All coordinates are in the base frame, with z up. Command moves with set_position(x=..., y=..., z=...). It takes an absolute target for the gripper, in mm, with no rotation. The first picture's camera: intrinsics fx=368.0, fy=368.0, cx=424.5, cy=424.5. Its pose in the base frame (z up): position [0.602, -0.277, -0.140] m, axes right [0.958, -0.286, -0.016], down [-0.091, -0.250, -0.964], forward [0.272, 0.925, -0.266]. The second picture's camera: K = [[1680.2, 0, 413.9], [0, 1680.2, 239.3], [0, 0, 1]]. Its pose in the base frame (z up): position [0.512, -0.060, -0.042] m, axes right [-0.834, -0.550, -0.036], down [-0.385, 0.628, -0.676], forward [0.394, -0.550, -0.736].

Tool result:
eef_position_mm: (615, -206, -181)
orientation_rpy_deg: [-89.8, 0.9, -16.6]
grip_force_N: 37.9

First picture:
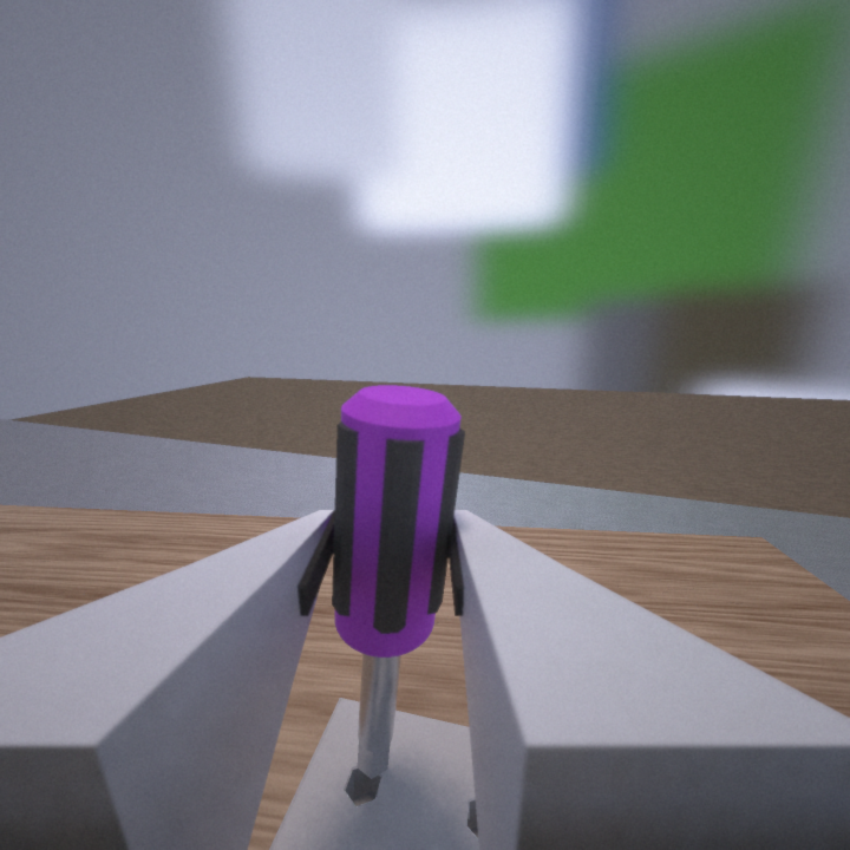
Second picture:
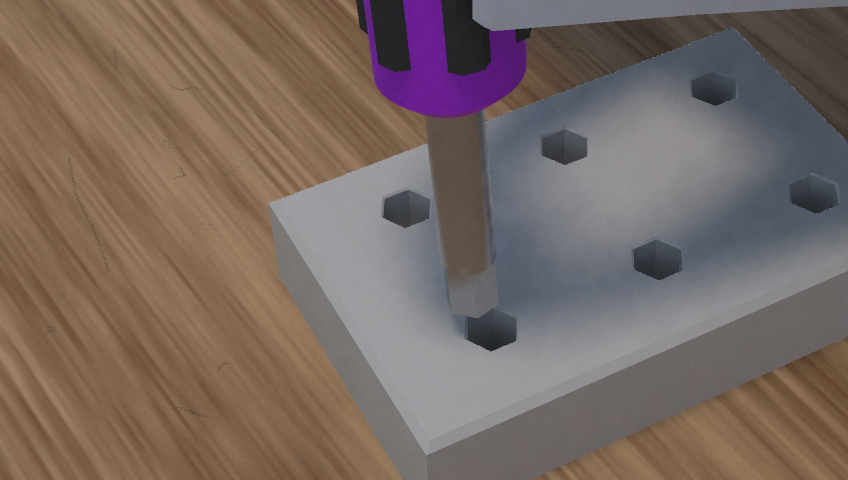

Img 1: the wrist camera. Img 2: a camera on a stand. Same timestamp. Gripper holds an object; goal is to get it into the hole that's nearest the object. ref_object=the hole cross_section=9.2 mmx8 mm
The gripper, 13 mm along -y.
set_position(x=615, y=-219, z=-181)
